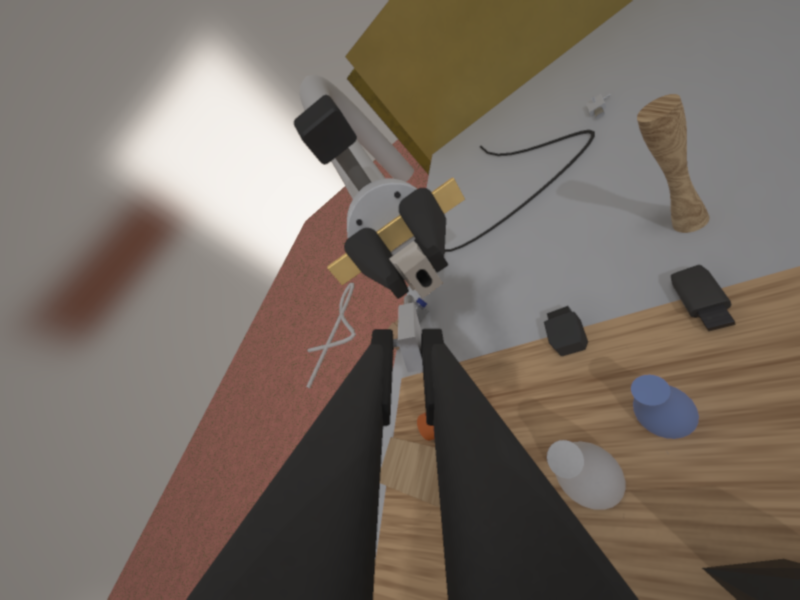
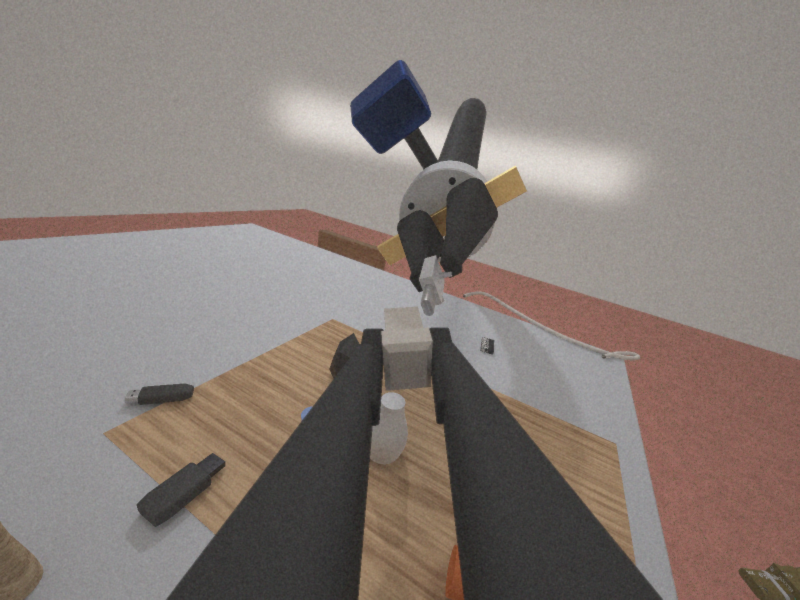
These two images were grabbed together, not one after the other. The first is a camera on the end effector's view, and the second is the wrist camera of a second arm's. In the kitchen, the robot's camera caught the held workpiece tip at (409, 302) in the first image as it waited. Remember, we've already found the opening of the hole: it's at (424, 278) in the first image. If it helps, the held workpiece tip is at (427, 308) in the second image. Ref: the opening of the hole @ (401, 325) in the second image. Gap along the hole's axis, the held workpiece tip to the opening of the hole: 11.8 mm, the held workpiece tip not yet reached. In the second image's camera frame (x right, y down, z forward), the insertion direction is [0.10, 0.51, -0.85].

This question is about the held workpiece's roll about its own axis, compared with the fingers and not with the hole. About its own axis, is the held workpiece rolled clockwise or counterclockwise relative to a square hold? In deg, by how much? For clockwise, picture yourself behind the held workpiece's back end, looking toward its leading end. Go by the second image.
13° counterclockwise
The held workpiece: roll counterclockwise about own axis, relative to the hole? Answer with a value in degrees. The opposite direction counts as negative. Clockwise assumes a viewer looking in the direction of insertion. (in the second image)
-19
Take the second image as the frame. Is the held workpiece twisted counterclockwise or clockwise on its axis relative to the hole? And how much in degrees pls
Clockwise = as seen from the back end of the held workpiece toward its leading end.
19° clockwise
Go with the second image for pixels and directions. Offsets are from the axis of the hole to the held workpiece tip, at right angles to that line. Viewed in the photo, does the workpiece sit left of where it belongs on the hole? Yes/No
No
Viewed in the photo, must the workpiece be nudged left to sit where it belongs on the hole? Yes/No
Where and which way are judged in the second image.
Yes
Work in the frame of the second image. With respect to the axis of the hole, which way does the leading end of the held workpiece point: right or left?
Left
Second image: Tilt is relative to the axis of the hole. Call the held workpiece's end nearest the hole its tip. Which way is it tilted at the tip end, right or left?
left
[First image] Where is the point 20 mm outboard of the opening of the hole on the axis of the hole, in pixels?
(437, 293)
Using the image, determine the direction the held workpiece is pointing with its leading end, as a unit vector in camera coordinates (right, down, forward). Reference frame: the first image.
[0.00, -0.51, 0.86]
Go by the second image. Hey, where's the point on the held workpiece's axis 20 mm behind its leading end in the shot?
(431, 285)
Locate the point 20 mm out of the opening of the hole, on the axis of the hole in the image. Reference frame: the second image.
(397, 300)
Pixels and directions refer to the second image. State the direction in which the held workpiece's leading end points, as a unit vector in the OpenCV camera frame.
[-0.17, 0.54, -0.83]
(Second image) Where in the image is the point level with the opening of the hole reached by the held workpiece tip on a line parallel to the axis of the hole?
(431, 323)
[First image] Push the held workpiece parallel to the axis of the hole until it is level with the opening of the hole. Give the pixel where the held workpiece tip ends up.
(403, 293)
